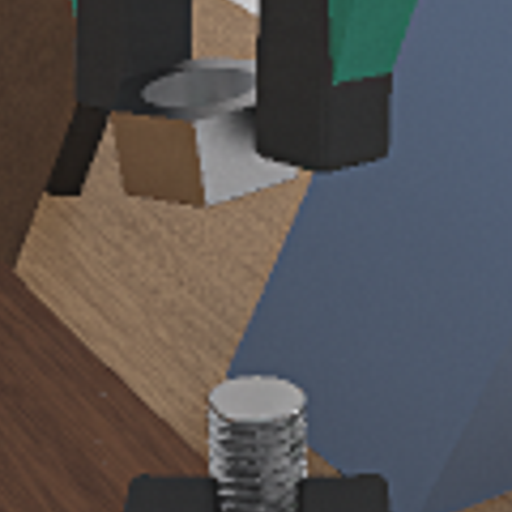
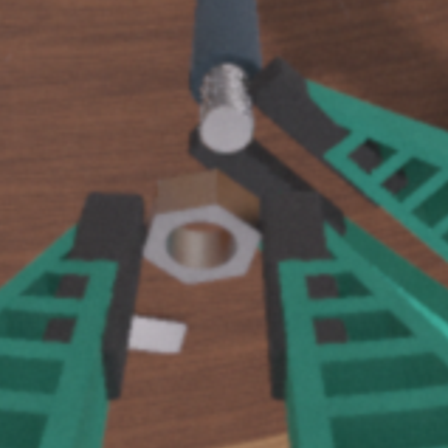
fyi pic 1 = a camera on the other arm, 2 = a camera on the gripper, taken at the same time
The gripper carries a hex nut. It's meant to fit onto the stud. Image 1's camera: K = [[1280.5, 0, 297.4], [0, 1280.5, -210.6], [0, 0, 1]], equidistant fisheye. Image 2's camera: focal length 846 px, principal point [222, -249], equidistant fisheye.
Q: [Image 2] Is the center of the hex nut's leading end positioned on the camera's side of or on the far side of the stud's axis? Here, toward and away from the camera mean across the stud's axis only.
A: far side

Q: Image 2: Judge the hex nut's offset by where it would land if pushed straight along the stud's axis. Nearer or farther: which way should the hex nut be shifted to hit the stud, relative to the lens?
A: Nearer

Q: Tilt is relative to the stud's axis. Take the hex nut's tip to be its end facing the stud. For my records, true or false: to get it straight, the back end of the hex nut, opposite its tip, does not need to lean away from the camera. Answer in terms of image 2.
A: True

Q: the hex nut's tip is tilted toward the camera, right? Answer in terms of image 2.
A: yes

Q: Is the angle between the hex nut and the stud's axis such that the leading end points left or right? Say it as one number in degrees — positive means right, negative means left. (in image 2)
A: 0

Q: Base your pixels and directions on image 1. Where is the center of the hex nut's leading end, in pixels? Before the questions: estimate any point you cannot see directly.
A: [212, 169]

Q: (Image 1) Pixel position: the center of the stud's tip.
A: [255, 396]

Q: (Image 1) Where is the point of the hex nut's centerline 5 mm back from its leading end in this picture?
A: [205, 121]

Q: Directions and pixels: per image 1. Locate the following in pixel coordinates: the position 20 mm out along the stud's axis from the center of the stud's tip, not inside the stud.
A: [251, 210]

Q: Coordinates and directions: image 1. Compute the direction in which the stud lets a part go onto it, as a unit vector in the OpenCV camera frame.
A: [0.01, 1.00, 0.00]

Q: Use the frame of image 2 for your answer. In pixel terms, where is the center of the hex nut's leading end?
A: [202, 209]

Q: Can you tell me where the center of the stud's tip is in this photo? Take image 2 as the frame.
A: [226, 131]

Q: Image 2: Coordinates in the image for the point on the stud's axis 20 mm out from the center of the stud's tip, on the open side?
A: [226, 190]

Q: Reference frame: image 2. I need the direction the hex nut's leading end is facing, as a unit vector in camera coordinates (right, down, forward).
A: [0.00, -0.21, 0.98]

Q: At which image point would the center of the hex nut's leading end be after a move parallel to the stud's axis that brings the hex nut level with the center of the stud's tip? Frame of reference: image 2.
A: [205, 137]

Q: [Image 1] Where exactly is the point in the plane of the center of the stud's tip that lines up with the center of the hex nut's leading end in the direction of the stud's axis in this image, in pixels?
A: [219, 388]

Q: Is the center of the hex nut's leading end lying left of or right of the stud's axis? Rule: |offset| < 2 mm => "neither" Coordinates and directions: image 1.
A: left
